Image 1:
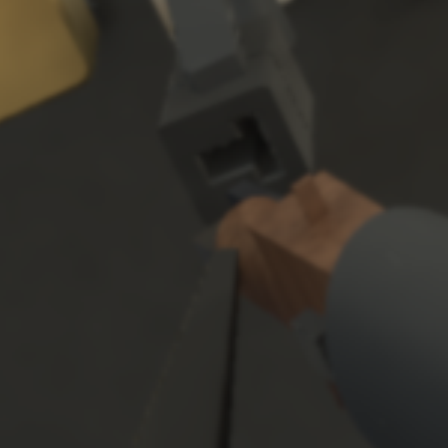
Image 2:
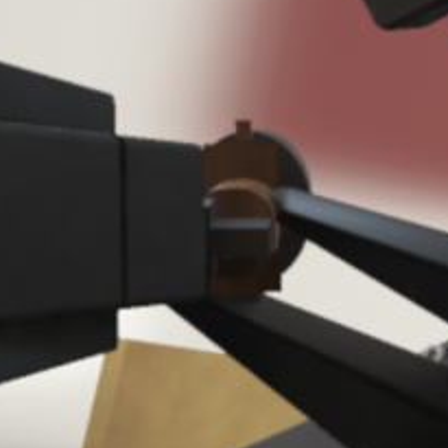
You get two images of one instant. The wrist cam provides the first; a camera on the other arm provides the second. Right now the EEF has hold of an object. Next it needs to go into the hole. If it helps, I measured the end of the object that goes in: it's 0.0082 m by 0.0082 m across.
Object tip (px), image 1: (228, 230)
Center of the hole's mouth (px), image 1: (236, 157)
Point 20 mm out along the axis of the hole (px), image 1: (225, 252)
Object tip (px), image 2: (227, 242)
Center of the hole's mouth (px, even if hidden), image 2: (133, 222)
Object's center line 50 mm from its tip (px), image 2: (254, 203)
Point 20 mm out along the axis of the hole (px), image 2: (262, 222)
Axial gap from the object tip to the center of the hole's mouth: 12.1 mm
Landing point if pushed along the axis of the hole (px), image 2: (144, 245)
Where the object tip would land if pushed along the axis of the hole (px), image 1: (234, 175)
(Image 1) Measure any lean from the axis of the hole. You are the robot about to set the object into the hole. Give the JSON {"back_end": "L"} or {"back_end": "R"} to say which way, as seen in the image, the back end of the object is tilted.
{"back_end": "R"}
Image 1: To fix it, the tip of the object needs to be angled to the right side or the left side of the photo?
It needs to be angled to the right side.
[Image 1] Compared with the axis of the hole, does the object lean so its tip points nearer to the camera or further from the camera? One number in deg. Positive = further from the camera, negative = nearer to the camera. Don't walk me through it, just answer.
+22
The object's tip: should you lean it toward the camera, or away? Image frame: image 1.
toward
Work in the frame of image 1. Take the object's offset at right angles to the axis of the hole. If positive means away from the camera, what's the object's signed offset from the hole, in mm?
+2.5 mm
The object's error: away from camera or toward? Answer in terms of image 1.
Away from the camera.
